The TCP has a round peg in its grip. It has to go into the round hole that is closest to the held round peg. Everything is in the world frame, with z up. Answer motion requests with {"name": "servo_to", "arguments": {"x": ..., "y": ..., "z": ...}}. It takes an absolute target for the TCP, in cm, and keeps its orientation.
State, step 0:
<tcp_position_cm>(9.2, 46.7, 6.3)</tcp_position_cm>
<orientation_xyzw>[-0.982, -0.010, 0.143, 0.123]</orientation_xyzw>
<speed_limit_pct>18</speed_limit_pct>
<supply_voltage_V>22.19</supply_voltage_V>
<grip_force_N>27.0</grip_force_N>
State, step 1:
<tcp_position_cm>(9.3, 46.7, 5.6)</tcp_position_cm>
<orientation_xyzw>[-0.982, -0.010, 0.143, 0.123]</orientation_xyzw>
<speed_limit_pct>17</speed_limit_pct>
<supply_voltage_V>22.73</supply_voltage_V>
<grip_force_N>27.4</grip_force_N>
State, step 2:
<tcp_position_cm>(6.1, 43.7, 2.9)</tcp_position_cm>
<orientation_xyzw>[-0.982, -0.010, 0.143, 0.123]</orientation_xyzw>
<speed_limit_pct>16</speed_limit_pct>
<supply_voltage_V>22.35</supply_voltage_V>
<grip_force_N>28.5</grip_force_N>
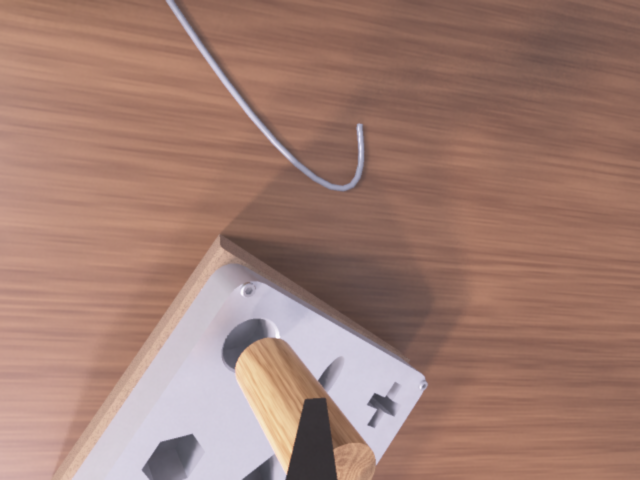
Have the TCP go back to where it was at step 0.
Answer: {"name": "servo_to", "arguments": {"x": 9.2, "y": 46.7, "z": 6.3}}
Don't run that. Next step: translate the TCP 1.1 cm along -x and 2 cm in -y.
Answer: {"name": "servo_to", "arguments": {"x": 5.0, "y": 41.7, "z": 2.9}}
